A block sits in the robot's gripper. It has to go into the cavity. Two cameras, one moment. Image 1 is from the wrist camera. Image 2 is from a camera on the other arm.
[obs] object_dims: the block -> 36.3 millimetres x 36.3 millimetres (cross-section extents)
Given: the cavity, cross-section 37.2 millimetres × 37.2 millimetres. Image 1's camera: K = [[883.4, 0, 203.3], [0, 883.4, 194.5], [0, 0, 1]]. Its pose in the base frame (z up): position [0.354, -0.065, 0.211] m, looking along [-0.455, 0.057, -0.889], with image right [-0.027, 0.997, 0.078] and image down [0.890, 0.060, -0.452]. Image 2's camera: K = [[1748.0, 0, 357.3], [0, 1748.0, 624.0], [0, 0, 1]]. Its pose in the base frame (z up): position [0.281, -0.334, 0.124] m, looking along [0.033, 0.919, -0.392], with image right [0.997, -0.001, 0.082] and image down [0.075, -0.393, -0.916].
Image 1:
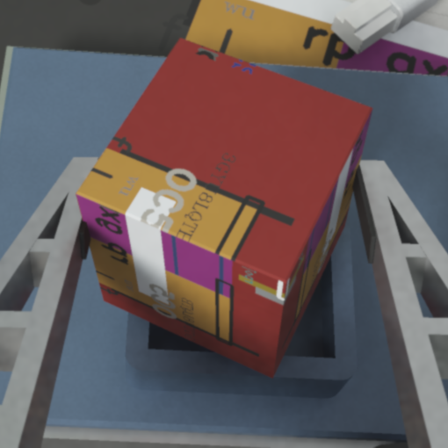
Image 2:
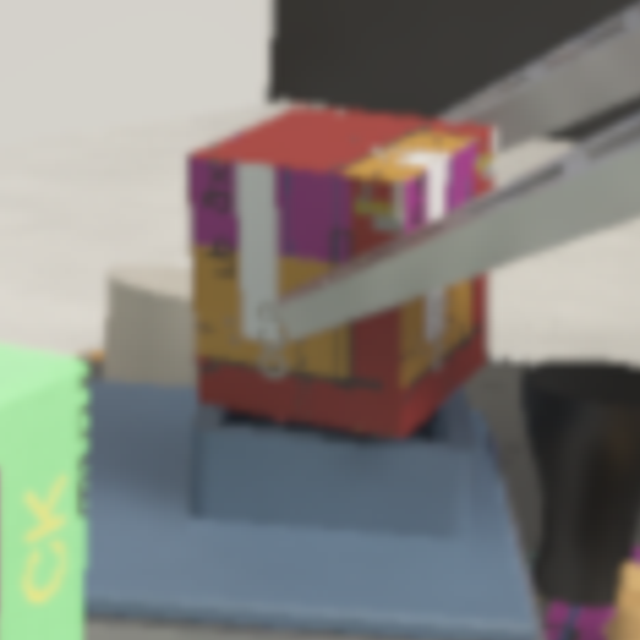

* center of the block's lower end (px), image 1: [226, 263]
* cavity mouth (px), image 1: [242, 266]
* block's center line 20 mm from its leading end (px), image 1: [227, 212]
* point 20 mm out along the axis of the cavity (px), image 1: [255, 225]
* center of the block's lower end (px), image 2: [346, 384]
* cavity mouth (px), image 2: [336, 402]
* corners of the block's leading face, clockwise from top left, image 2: [197, 404], [298, 335], [487, 365], [402, 439]
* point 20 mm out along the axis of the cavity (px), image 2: [345, 285]
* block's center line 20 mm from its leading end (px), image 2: [345, 267]
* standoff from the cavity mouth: 0.004 m
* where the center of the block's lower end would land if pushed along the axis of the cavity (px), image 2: [344, 409]
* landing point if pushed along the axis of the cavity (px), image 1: [224, 271]
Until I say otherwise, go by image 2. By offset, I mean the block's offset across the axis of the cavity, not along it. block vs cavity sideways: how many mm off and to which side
1 mm, right
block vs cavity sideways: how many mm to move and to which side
1 mm, left
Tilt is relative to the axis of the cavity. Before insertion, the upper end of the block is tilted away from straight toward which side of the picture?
Left
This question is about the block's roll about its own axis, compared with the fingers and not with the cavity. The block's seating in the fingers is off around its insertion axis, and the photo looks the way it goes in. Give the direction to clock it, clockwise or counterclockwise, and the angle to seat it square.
counterclockwise, 25°
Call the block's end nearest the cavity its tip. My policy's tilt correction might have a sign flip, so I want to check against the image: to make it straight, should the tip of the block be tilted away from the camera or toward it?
The tip should be tilted toward the camera.
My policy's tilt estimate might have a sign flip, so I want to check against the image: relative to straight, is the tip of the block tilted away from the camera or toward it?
The tip is tilted away from the camera.
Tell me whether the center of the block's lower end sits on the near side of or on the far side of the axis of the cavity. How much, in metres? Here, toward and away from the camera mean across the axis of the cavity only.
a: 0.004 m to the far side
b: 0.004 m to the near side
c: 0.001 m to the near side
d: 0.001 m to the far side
b
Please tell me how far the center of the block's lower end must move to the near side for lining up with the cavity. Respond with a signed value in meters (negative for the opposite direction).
-0.004
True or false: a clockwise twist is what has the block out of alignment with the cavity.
True
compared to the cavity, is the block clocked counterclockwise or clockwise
clockwise
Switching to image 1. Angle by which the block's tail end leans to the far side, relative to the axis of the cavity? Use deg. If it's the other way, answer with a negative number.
3
